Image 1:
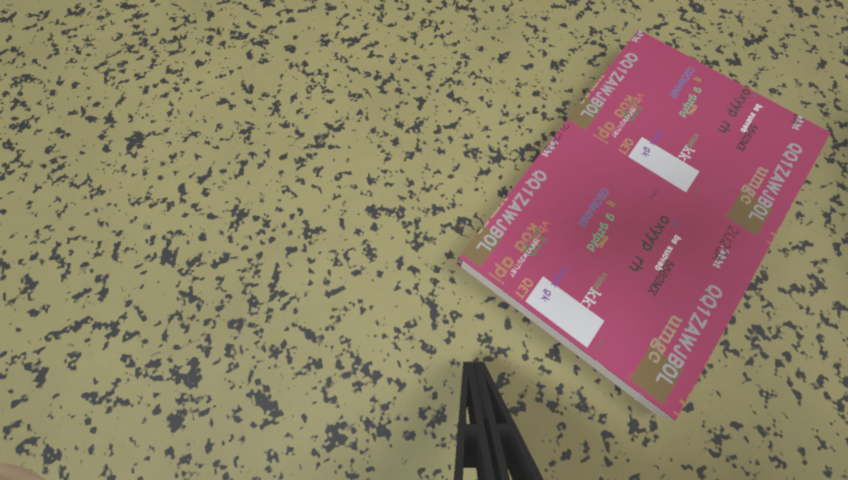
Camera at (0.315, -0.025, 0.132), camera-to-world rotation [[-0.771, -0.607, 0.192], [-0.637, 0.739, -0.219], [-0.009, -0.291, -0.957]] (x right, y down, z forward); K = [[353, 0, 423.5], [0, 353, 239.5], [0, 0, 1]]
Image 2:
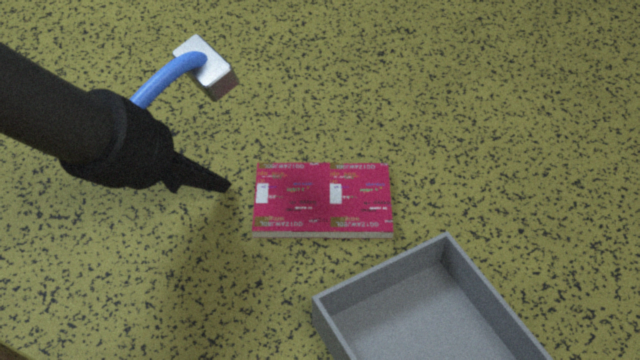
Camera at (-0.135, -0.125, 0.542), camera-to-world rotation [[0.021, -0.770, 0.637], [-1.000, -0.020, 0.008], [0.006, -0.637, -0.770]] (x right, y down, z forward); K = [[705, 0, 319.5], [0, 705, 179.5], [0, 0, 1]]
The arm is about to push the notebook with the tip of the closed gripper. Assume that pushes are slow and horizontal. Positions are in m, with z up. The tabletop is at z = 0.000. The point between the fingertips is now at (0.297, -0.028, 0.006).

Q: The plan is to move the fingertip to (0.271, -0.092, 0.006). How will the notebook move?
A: It slides, and turns counterclockwise by about 10° (seen from above).

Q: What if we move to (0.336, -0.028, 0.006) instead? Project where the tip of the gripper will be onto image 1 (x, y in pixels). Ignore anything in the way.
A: (385, 301)

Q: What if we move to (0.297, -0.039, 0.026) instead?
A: (504, 350)
